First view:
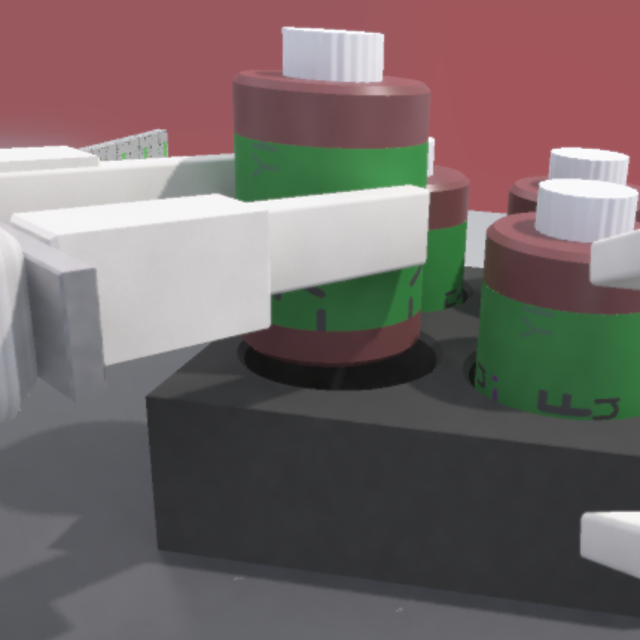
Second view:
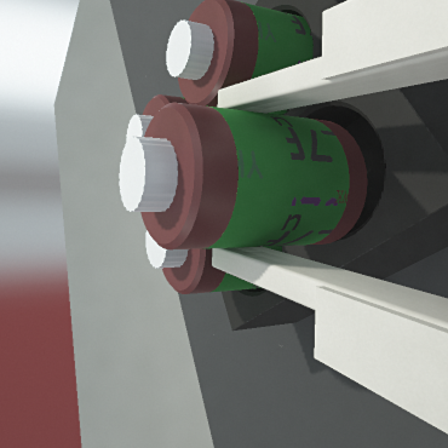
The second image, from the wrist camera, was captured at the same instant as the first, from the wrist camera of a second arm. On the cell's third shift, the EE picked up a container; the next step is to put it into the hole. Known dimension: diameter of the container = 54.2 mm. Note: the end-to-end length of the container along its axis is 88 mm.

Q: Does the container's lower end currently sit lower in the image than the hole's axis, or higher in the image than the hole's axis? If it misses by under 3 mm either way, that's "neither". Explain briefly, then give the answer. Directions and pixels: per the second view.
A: Leading end at (317, 181), hole at (323, 170)
Gap along the axis ≈ 3.0 mm
Pushed straight in, it lands at (323, 181)
Its miss has a component of 11.5 px down in the image
Scale that way ≈ 2.24 px/mm
Offset = 11.5 / 2.24 = 5.1 mm
Answer: lower

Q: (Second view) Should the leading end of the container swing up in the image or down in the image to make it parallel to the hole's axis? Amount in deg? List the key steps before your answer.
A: Leading end at (317, 181)
50 mm back along its center line: (221, 177)
If it were straight, that would be at (221, 177)
The difference has a component of 0.0 px up in the image
At about 2.53 px/mm, that's 0.0 / 2.53 = 0.0 mm
Its tail end leans asin(0.0 / 50) = 0° that way
Answer: 0 degrees

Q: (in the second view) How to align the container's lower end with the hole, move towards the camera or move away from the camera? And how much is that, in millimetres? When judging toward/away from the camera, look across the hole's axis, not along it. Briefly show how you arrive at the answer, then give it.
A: The second view: leading end at (317, 181), hole at (323, 170)
The first view: leading end at (331, 335), hole at (342, 349)
Let g be the gap along the axis, d the offset away from the second view's camera, and s the offset downward in the second view
s ≈ 5.1 mm
In the second view it looks 1.9 mm out along the axis: 0.7 g + 0.71 d - 0.01 s = 1.9
In the first view it looks -3.3 mm across the axis (right is positive): 0.78 d - 0.63 s = -3.3
Solving: g = 2.9 mm, d = -0.1 mm
Answer: away, 0.1 mm
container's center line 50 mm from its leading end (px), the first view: (332, 172)
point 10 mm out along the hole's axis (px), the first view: (342, 318)
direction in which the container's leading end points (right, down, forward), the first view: [-0.06, 0.93, 0.37]
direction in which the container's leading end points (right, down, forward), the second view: [0.92, 0.06, 0.40]
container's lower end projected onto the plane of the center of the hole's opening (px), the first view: (331, 344)
